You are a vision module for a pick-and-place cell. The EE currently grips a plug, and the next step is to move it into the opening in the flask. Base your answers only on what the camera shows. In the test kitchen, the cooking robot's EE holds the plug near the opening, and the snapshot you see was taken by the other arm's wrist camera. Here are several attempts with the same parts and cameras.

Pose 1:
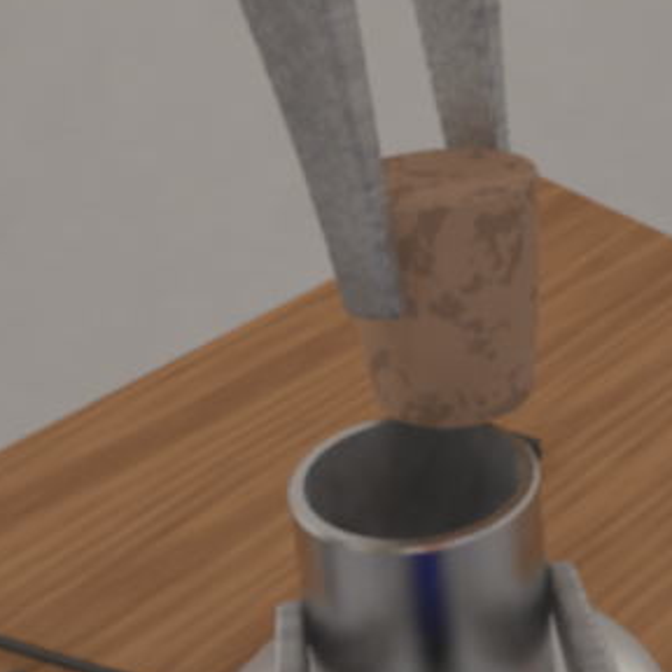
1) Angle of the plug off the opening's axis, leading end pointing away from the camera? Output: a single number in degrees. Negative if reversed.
0
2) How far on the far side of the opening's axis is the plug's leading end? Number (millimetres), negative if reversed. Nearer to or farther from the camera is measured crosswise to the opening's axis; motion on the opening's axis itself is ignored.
17.8

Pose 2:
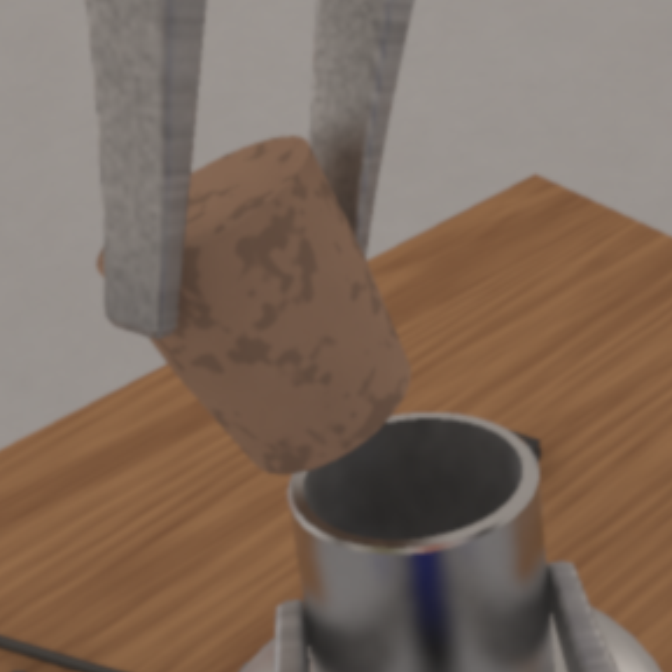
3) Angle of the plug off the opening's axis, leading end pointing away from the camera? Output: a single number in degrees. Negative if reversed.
4
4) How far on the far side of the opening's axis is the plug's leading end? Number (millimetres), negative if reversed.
2.8

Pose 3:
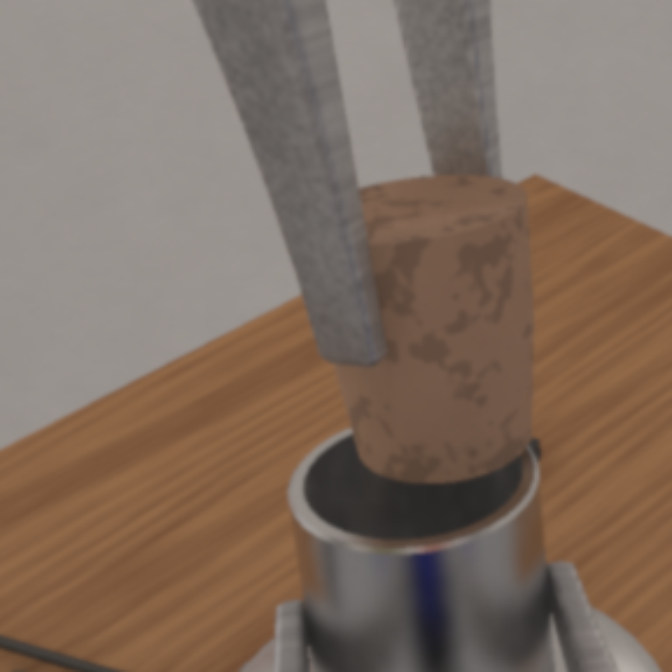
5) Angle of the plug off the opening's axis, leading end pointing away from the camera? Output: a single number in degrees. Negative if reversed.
-2
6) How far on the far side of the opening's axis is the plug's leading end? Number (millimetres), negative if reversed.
5.7

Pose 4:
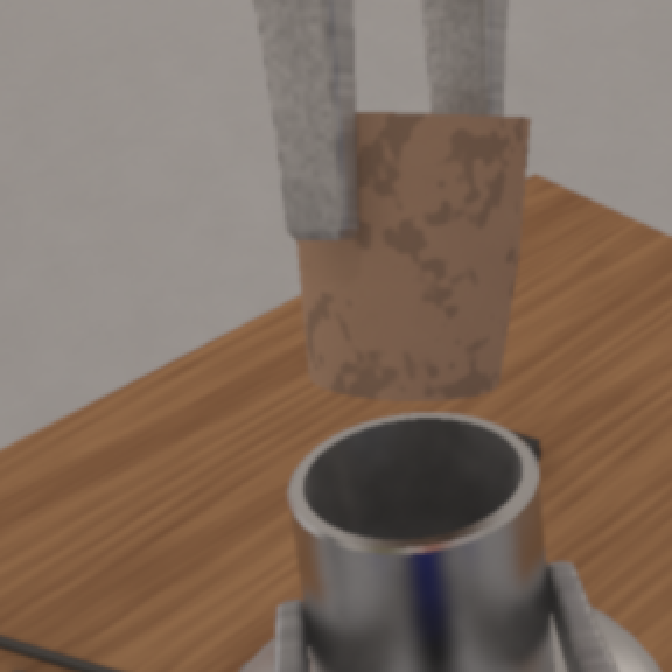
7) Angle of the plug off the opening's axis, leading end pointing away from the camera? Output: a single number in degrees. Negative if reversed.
-14
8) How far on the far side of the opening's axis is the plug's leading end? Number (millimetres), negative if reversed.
-1.9

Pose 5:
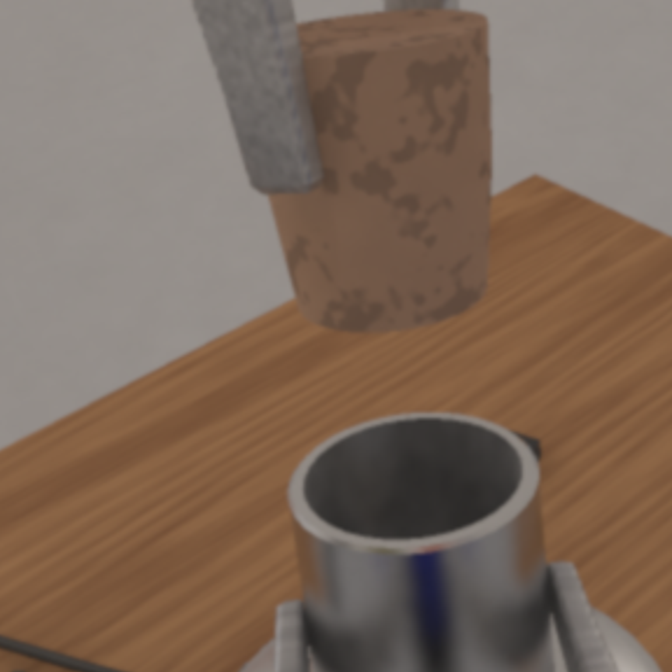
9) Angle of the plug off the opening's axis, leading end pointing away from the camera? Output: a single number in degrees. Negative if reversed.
0
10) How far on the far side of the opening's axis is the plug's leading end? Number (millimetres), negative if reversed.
0.0

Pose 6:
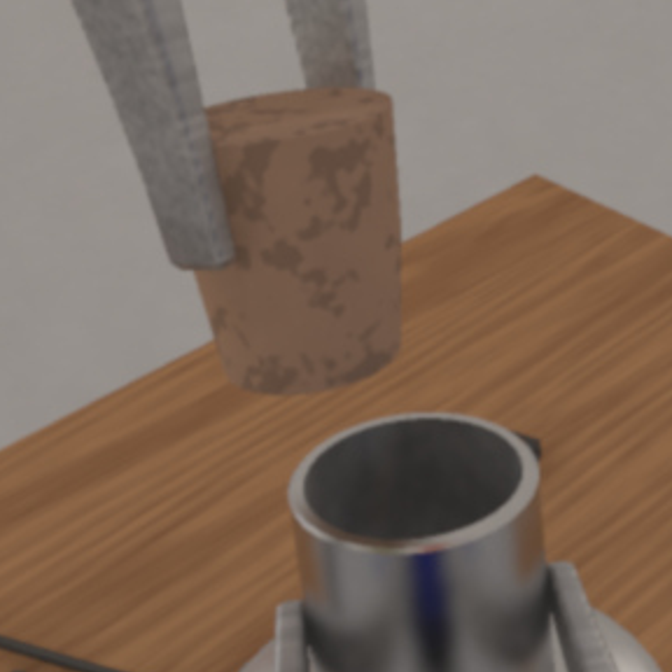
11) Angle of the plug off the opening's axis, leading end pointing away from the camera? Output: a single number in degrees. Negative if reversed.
-1
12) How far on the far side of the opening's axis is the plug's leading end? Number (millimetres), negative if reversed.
6.5

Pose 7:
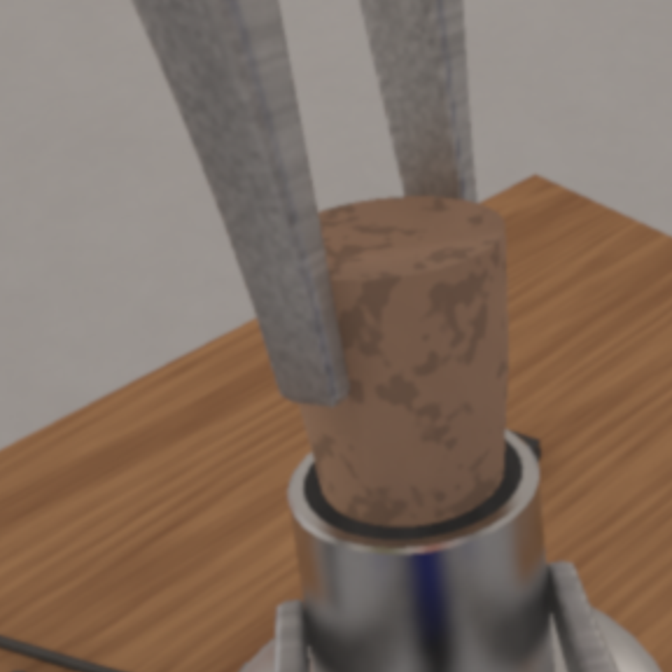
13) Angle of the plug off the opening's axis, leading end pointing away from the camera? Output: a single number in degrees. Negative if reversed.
0
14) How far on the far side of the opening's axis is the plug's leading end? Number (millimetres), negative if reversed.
0.0

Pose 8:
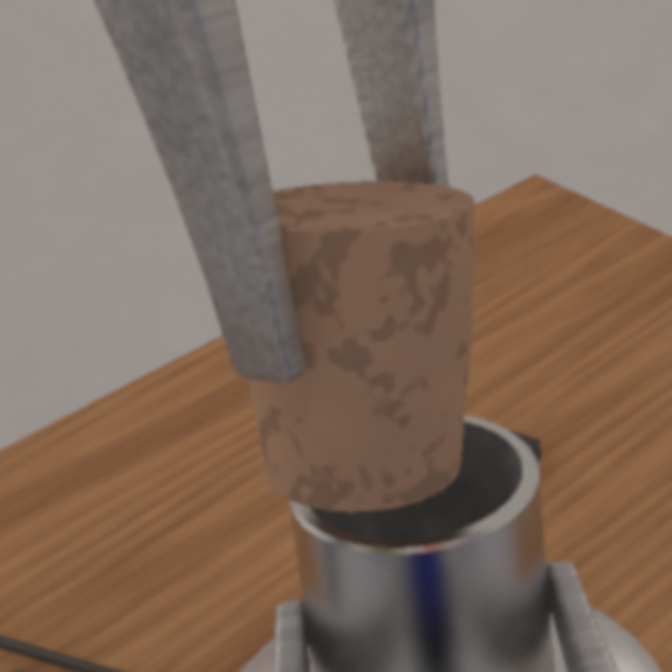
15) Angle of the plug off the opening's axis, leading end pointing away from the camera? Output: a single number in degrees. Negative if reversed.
-6
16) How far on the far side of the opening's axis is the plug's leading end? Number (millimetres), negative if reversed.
-5.2
